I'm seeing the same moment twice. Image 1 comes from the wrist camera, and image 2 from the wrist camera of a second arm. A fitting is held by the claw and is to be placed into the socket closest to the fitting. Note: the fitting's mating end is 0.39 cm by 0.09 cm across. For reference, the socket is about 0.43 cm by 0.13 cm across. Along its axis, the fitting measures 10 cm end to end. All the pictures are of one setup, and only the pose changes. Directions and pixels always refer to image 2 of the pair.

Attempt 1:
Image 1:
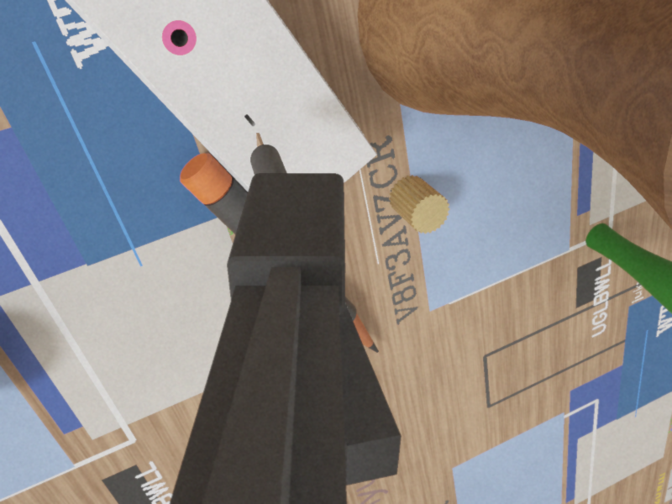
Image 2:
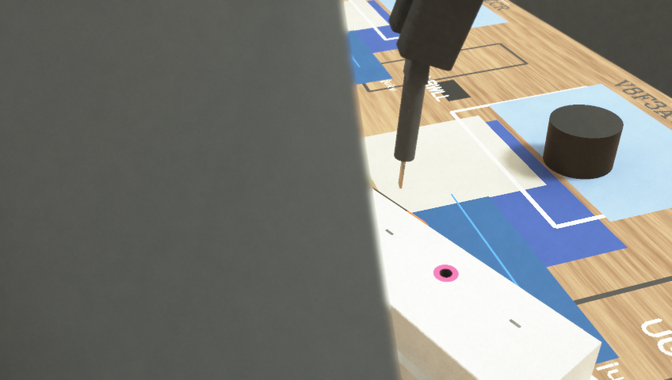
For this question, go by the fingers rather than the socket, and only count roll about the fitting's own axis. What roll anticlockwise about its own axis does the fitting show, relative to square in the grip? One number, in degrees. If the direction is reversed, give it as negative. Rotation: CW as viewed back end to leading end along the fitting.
0
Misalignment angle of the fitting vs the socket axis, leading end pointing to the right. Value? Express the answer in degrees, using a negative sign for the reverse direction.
-7
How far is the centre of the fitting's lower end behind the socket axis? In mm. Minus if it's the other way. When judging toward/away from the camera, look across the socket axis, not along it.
-3
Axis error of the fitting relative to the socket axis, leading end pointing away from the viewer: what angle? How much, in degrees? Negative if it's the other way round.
-4
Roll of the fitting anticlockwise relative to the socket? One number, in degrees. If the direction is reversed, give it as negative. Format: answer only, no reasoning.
-35
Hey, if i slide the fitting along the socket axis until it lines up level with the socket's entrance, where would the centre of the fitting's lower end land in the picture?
(400, 236)

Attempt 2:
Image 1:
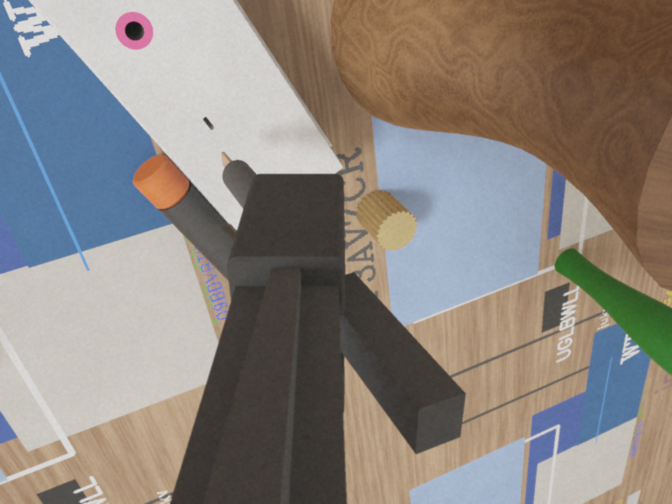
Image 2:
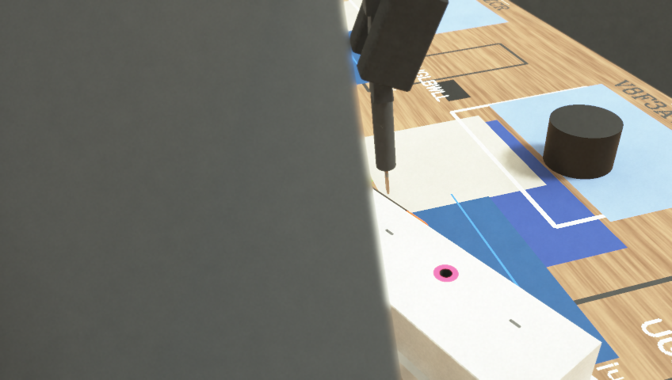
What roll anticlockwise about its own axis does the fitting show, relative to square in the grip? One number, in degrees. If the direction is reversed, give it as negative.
0
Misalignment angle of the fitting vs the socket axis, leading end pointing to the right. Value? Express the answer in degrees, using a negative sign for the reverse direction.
2
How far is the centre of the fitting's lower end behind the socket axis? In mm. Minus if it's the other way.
3
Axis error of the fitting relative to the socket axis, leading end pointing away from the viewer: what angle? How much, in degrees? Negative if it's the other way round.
3
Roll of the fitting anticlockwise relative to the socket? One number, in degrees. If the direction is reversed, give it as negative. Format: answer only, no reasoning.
-31
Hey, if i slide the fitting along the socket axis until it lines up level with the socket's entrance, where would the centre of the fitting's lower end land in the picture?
(388, 226)

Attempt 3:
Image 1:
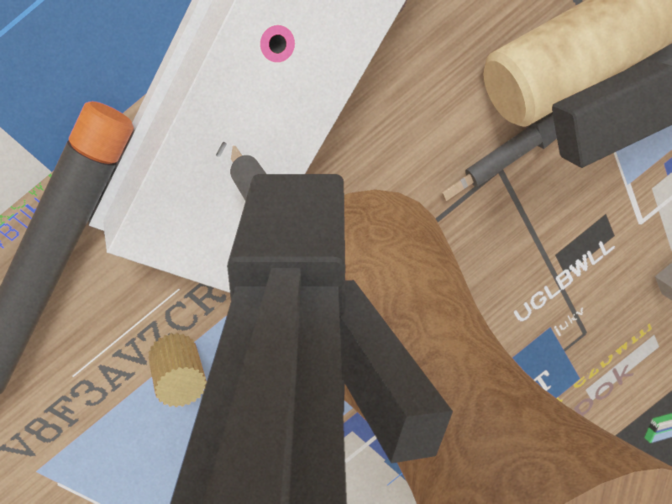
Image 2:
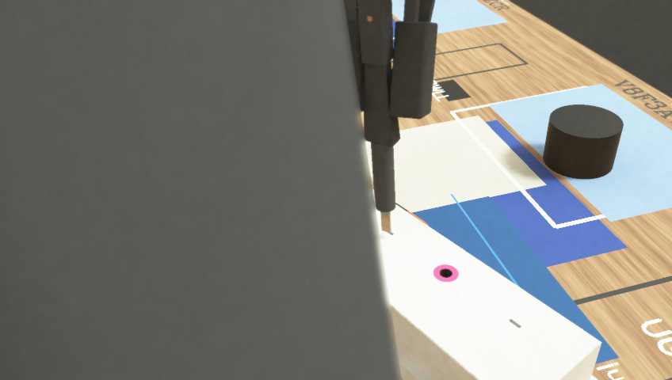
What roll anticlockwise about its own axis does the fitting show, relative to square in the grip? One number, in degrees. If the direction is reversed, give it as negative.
-13
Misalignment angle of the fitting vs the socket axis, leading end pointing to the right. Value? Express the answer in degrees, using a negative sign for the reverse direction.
1
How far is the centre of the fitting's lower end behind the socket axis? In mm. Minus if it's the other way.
-2
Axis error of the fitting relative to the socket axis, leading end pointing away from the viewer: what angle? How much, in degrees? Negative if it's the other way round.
0
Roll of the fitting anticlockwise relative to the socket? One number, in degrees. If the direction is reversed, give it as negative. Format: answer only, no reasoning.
21
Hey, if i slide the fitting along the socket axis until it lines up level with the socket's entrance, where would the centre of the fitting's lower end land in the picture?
(386, 236)

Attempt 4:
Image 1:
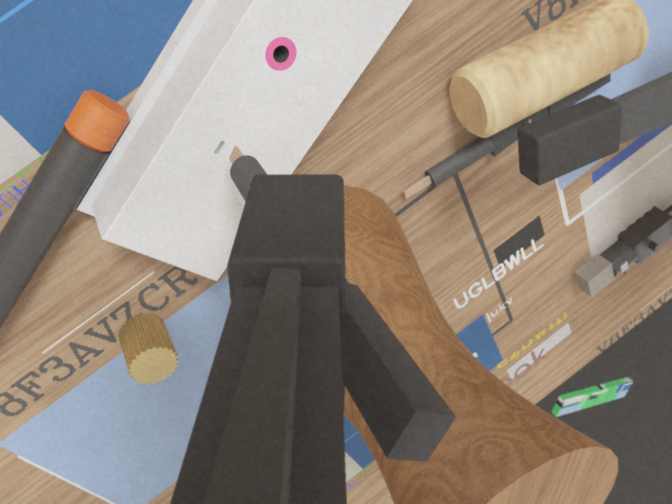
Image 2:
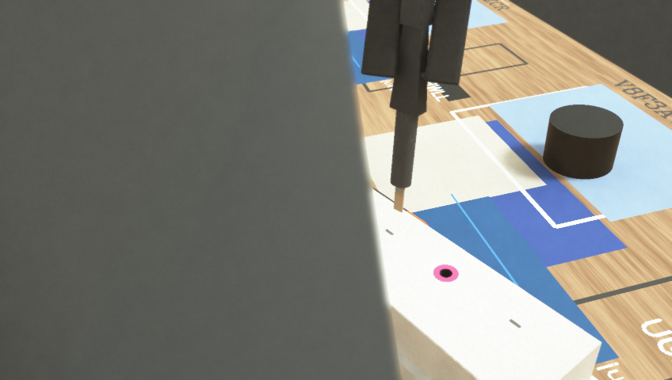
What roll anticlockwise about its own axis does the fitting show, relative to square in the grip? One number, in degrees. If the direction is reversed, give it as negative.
-29
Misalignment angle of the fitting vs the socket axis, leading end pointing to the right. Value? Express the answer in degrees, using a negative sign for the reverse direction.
-5
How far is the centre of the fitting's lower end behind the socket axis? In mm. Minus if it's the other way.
-1
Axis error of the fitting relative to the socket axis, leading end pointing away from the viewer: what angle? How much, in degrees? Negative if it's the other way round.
-4
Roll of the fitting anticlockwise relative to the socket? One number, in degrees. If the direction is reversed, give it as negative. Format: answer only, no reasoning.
10
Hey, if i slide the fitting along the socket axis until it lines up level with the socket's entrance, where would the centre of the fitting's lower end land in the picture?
(398, 233)

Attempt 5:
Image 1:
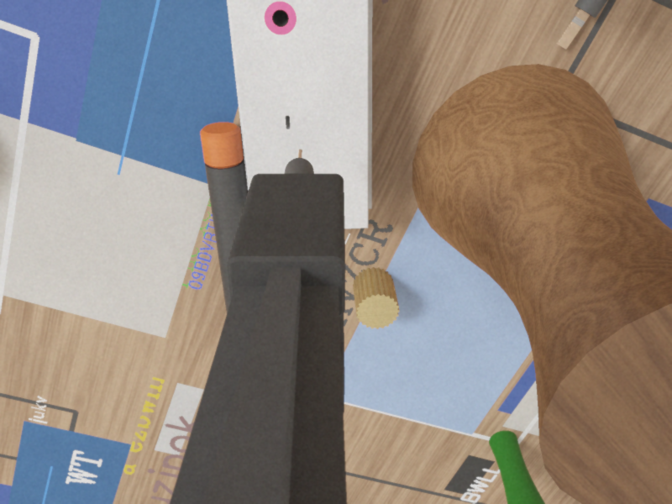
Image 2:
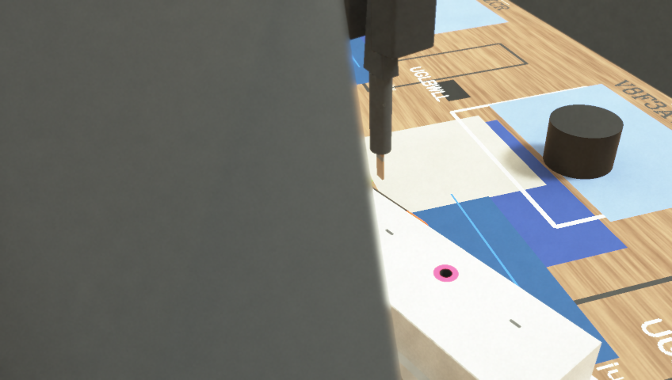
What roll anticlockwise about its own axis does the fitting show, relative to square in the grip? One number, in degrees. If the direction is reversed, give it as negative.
-7
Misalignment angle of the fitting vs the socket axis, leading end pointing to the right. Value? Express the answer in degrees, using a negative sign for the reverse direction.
-1
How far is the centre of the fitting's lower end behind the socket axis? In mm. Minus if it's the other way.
-3
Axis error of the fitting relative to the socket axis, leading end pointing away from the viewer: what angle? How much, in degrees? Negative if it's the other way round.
2
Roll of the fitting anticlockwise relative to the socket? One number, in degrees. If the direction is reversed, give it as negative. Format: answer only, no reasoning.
-9
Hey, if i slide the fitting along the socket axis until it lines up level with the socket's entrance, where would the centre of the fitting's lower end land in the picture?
(382, 236)
